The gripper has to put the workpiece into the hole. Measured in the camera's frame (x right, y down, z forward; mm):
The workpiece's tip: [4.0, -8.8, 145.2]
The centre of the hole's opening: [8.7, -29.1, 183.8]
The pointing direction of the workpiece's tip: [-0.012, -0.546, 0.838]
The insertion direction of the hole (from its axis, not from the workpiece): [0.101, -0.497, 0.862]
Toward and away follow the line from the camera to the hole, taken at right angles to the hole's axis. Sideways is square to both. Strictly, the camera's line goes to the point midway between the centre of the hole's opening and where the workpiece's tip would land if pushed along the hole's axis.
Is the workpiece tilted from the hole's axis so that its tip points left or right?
left

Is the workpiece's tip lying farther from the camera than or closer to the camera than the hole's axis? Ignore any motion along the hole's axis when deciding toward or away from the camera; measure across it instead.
closer

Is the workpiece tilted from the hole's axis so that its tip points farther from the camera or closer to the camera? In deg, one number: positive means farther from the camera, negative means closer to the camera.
-2
